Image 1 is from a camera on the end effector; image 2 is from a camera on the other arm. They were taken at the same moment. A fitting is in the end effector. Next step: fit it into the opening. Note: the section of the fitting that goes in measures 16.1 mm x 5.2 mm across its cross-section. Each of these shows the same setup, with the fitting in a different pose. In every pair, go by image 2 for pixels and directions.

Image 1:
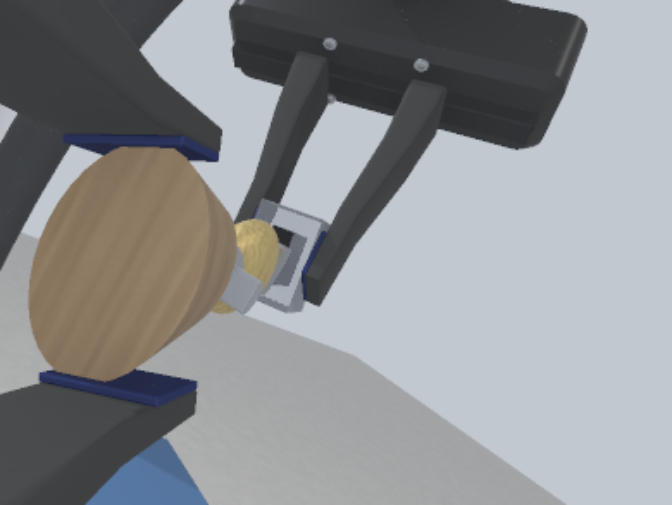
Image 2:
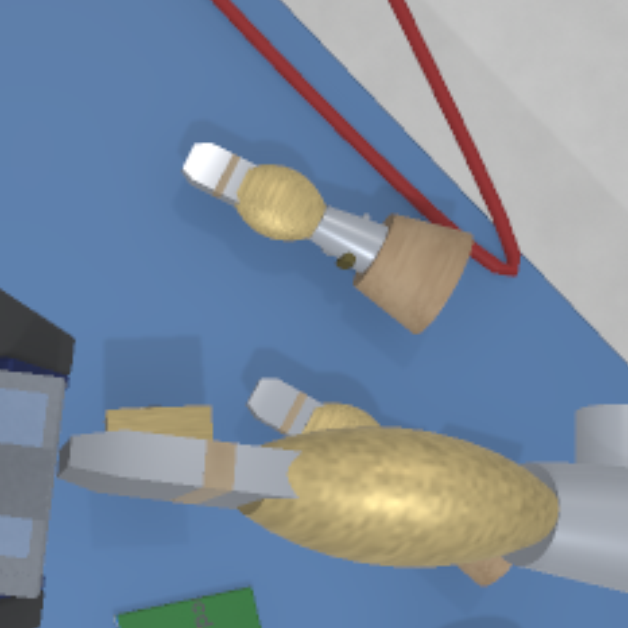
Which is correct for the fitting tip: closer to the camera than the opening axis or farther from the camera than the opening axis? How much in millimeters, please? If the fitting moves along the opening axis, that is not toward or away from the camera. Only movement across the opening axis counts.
farther, 3.6 mm

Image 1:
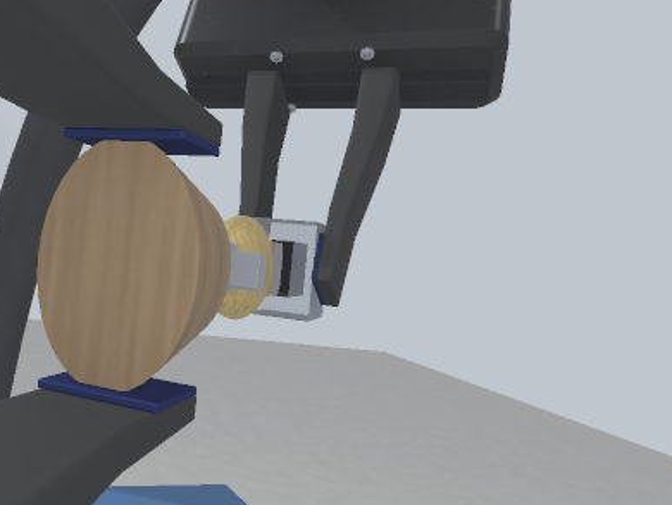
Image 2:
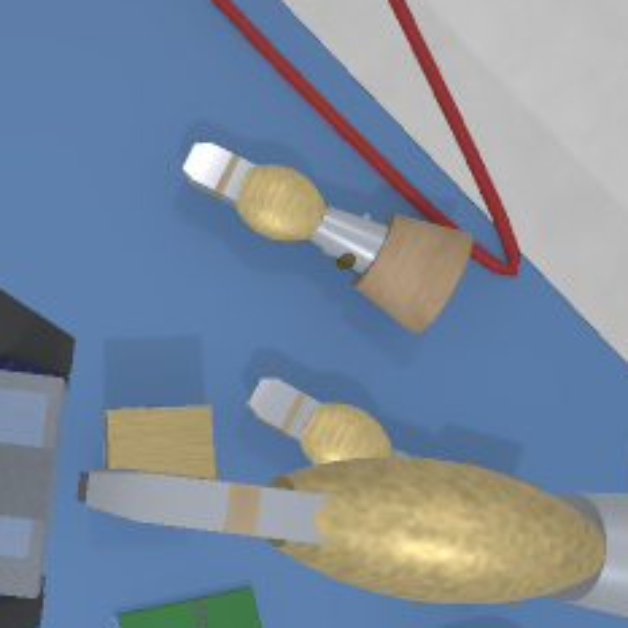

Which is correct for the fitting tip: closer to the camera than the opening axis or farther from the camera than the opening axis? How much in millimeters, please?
farther, 0.1 mm

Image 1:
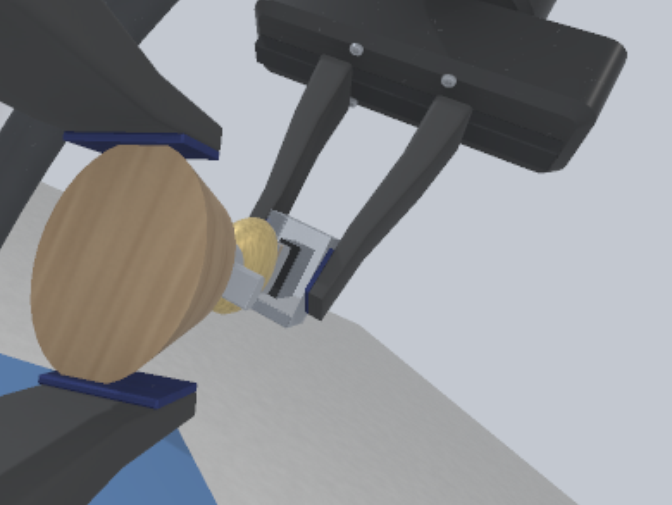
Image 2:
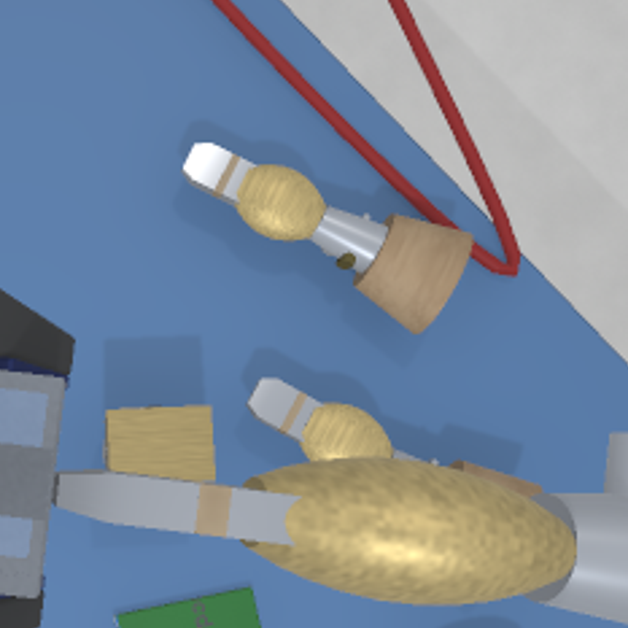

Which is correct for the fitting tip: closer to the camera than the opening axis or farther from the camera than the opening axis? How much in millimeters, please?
closer, 0.3 mm

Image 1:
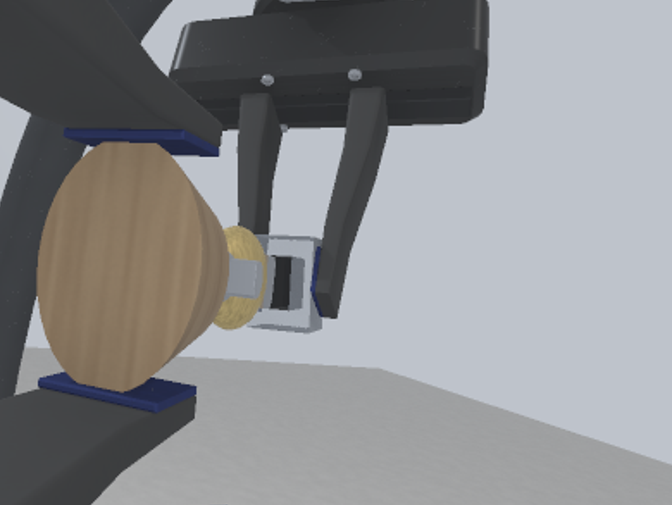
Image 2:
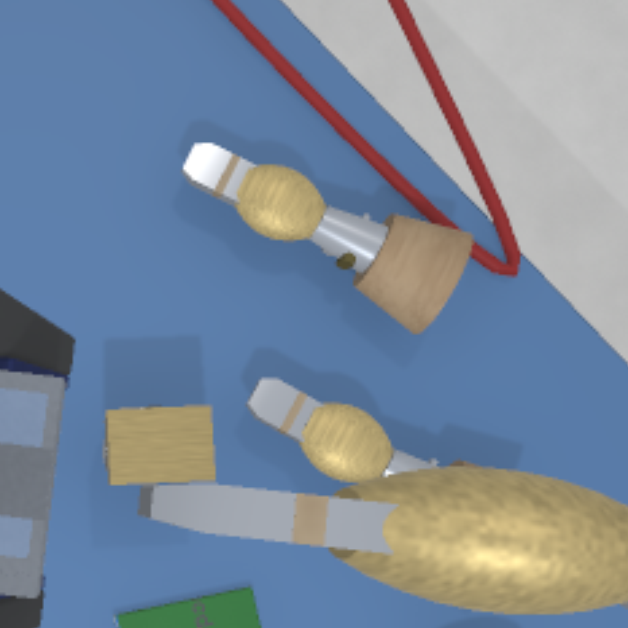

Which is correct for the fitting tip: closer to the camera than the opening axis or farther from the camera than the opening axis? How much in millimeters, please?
0.0 mm
